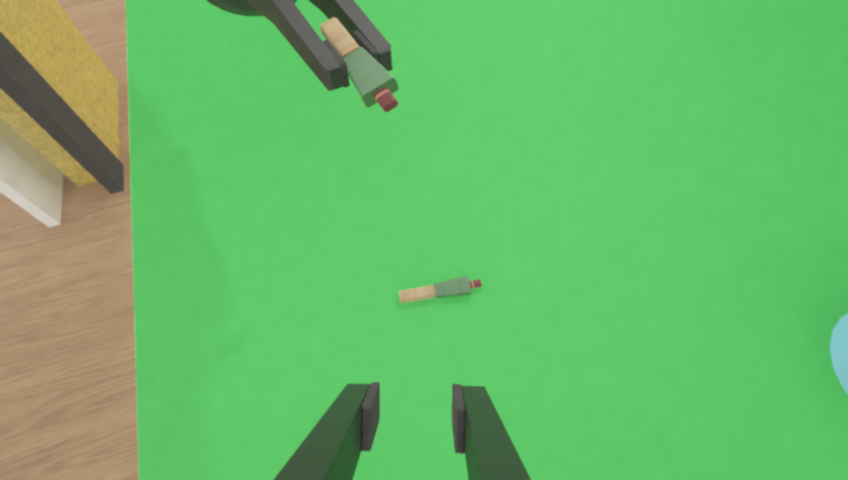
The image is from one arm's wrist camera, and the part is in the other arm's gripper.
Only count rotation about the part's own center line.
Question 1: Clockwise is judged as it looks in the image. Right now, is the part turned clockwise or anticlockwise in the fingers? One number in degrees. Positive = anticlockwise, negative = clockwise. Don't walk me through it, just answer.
+15
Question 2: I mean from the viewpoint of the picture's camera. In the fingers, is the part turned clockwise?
No
